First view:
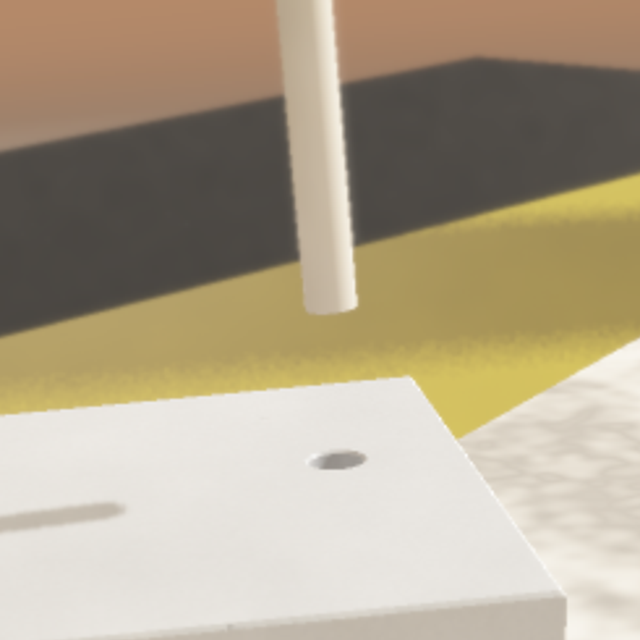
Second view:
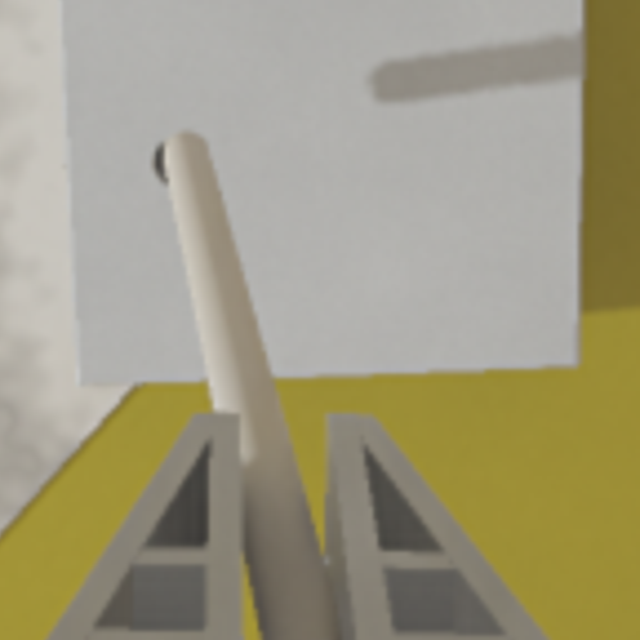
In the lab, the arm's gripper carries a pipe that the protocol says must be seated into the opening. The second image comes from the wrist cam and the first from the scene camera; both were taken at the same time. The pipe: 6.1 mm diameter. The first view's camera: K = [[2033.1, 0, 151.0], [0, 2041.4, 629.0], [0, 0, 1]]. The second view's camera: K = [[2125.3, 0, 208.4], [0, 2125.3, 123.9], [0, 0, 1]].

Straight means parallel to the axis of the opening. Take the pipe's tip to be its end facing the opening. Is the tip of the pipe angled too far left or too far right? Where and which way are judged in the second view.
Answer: Too far left

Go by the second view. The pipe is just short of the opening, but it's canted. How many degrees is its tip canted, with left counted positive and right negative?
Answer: +3°

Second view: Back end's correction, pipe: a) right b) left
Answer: b

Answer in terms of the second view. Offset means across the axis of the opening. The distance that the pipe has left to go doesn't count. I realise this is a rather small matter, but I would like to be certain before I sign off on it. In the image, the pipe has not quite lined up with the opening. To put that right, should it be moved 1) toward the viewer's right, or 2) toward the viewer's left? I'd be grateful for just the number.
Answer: 2

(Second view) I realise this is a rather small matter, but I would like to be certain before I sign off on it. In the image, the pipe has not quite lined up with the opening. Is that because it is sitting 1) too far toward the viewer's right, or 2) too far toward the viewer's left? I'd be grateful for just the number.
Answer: 1

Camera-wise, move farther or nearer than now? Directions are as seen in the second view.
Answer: Farther
